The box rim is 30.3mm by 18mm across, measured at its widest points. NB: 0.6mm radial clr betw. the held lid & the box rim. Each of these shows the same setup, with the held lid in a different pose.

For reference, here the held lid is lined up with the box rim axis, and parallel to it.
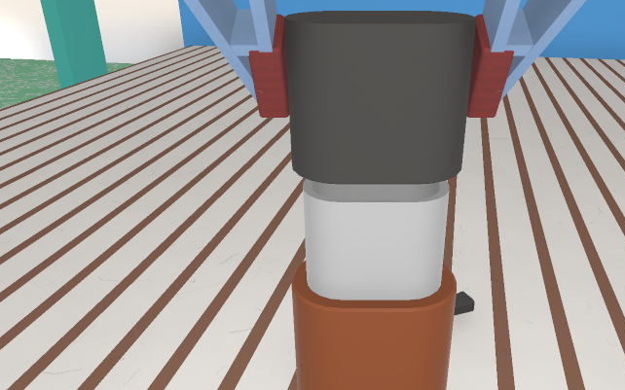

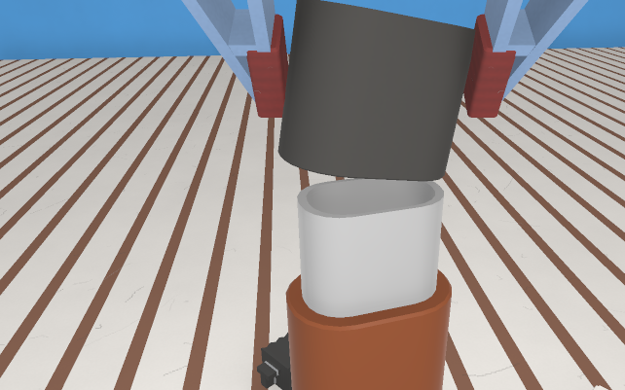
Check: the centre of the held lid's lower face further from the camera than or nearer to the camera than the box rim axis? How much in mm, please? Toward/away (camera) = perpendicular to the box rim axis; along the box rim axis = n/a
further, 1.1 mm
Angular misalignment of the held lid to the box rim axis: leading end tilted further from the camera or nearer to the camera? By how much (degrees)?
nearer, 8°
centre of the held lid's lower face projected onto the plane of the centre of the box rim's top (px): (362, 191)
